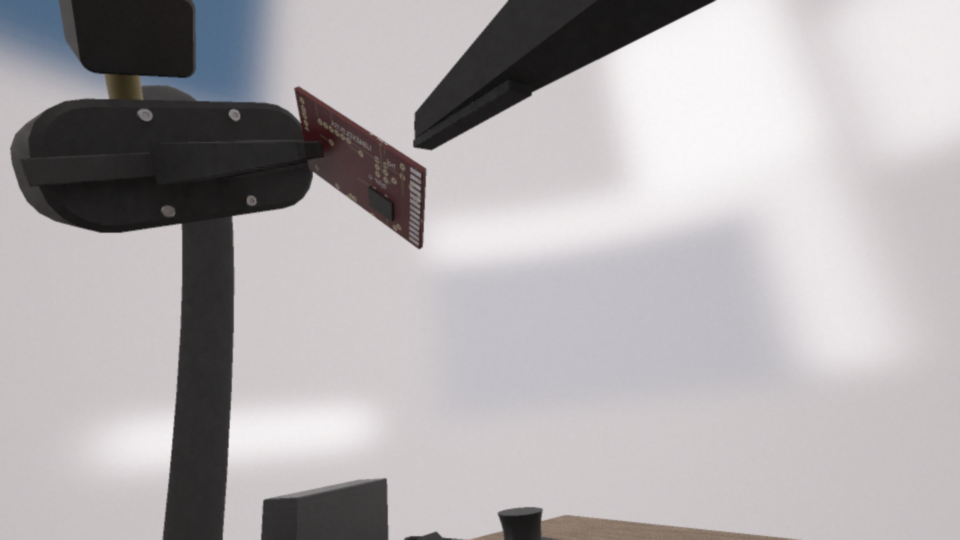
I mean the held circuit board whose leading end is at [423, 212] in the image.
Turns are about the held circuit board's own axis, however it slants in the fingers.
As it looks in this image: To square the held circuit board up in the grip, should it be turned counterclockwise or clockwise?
clockwise
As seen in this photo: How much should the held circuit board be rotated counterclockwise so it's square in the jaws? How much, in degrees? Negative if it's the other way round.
-18
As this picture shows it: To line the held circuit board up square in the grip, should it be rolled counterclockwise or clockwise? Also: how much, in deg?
clockwise, 18°
